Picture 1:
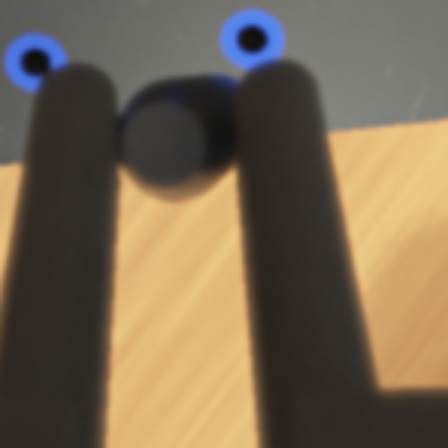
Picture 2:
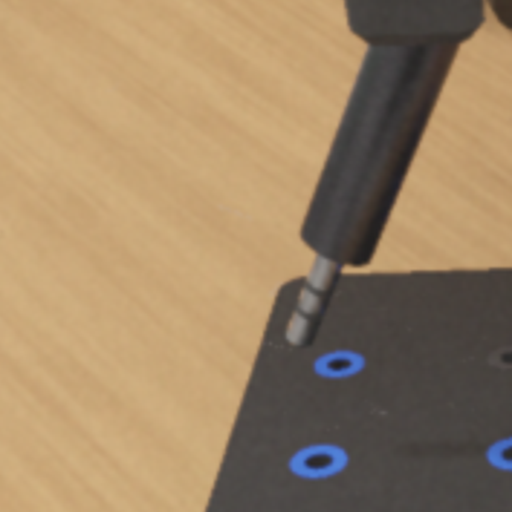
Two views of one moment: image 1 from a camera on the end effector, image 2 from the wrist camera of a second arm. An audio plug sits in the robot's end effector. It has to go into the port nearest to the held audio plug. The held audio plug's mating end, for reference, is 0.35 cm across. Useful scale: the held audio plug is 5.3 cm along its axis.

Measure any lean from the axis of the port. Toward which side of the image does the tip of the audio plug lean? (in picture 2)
Left
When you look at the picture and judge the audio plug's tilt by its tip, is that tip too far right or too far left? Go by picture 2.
The tip is too far left.
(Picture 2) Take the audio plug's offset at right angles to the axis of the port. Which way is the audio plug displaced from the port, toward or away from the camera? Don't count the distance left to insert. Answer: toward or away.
away
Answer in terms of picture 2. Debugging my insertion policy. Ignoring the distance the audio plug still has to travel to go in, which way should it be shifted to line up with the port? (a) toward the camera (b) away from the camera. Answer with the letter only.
a
